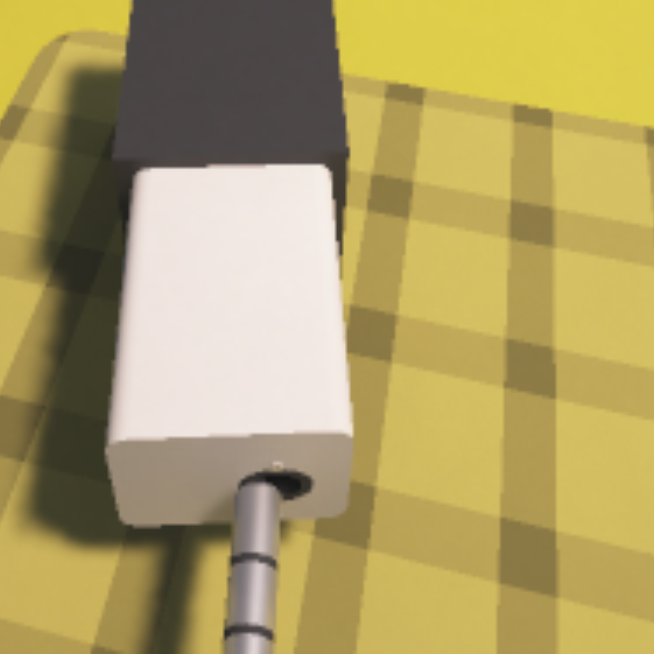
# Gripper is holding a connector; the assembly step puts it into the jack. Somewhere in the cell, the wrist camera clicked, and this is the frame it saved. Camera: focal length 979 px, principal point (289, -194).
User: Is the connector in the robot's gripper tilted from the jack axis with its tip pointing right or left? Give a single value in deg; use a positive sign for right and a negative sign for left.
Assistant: 4.9

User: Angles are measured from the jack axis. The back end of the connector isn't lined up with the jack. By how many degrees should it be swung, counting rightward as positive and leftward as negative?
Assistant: +4.9°

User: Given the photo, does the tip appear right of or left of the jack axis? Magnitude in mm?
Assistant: 2.4 mm left

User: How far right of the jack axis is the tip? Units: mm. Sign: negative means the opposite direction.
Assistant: -2.4

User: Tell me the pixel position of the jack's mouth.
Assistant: (275, 485)

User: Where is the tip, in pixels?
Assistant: (258, 489)

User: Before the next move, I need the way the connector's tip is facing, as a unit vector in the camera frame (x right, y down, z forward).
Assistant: [0.04, -0.48, 0.88]

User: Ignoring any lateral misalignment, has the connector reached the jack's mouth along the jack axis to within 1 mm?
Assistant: Yes

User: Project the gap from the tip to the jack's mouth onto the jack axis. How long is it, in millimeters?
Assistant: 0.4 mm

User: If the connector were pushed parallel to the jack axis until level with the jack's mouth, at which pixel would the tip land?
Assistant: (258, 485)
